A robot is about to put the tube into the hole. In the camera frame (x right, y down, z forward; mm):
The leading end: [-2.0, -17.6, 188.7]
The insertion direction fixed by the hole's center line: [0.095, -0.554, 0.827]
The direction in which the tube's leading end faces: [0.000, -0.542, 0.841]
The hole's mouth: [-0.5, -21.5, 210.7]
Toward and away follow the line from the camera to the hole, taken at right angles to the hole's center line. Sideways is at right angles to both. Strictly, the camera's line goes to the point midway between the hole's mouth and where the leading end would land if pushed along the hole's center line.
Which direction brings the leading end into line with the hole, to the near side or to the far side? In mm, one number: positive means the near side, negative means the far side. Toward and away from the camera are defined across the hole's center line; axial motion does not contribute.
-8.9
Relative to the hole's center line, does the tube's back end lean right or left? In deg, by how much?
right, 5°
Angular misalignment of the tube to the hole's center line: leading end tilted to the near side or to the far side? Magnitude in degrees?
far side, 2°
